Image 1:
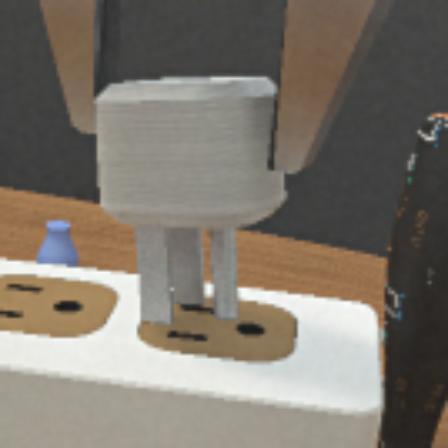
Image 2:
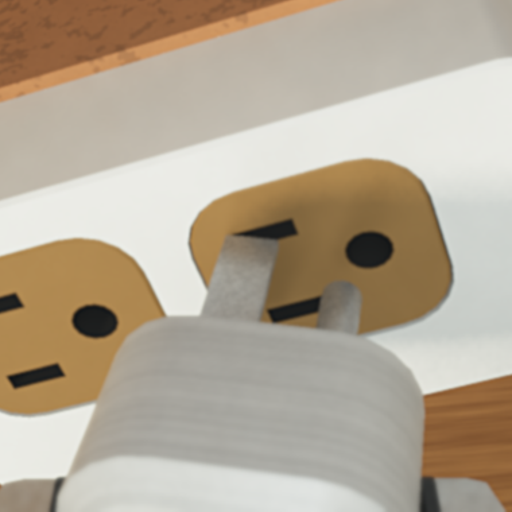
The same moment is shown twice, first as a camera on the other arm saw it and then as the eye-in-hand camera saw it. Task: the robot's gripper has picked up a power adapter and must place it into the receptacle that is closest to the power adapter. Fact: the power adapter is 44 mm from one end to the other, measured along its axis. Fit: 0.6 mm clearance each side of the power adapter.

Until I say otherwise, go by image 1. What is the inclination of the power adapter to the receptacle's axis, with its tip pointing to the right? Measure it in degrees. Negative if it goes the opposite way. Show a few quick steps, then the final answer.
Tip at (198, 315)
30 mm back along its center line: (190, 157)
If it were straight, that would be at (211, 161)
The difference has a component of 21.9 px to the left
At about 5.61 px/mm, that's 21.9 / 5.61 = 3.9 mm
Its tail end leans asin(3.9 / 30) = 7° that way, so its tip points to the right
Final answer: 7
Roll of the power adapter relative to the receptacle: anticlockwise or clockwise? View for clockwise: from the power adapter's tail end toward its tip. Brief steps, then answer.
Across its tip, its midline runs from (160, 312) to (237, 319)
Matched to the receptacle, that would run from (155, 316) to (241, 315)
So it's rolled about 19° clockwise
Final answer: clockwise
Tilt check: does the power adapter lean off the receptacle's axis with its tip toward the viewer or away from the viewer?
toward
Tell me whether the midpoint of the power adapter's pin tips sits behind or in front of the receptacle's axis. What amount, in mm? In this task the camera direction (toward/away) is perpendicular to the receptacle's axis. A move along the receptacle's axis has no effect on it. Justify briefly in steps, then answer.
Image 1: tip at (198, 315), receptacle at (219, 325)
Image 2: tip at (293, 288), receptacle at (322, 262)
Let g be the gap along the axis, d the offset away from image 1's camera, and s the offset to the right in image 1
s ≈ -4.2 mm
In image 1 it looks 1.4 mm out along the axis: 0.91 g + 0.42 d + 0.01 s = 1.4
In image 2 it looks 2.9 mm out along the axis: 0.65 g - 0.72 d - 0.24 s = 2.9
Solving: g = 2.0 mm, d = -0.8 mm
Final answer: in front, 0.8 mm
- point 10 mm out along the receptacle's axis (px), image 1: (224, 276)
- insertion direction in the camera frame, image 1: [-0.12, 0.87, 0.47]
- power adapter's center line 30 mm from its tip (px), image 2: (252, 473)
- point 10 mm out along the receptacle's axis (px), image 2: (327, 319)
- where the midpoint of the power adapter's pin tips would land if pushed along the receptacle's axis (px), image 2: (293, 277)
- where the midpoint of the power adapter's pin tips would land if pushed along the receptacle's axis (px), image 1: (197, 325)
